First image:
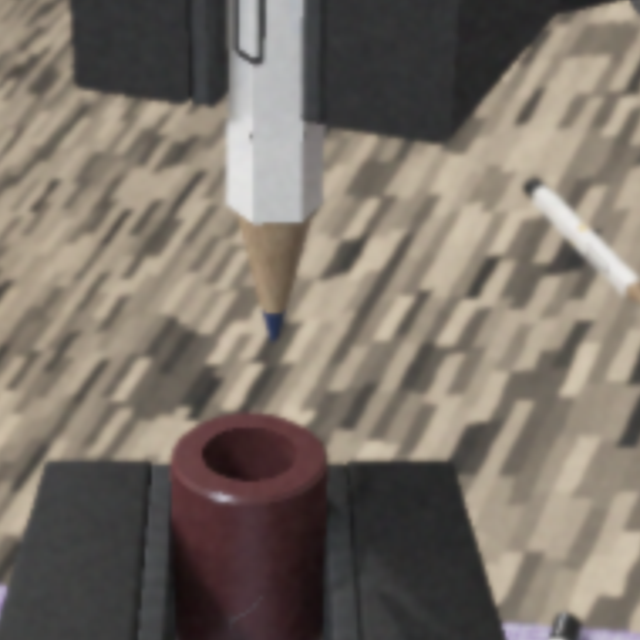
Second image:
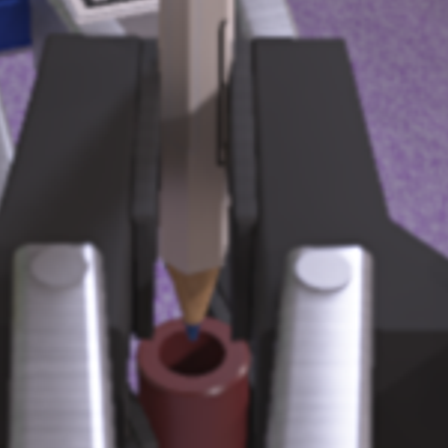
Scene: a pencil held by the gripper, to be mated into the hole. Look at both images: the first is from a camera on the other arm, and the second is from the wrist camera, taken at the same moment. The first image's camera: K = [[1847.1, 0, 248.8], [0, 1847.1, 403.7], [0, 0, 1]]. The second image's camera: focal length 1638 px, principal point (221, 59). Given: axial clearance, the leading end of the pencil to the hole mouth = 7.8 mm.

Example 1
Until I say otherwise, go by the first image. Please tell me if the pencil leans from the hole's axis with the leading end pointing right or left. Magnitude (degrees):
0°
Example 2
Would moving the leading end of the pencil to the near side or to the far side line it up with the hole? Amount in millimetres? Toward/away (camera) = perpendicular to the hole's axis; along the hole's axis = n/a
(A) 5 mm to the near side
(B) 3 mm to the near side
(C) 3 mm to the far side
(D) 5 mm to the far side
A
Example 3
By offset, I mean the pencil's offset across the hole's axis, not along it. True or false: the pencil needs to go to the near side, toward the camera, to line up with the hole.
True
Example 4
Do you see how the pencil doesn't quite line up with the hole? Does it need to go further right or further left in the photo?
It needs to go further left.
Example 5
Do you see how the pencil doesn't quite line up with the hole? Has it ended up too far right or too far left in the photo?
It's ended up too far right.
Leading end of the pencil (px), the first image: (273, 339)
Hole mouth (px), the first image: (249, 453)
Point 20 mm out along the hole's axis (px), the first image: (249, 239)
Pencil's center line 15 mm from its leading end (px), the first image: (275, 175)
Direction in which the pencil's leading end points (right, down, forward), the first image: [0.00, 0.84, 0.55]
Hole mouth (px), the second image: (192, 352)
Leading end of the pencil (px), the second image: (192, 338)
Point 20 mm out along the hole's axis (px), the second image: (194, 217)
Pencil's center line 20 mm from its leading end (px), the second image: (194, 195)
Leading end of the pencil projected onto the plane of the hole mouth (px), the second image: (191, 389)
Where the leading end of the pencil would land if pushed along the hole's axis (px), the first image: (273, 417)
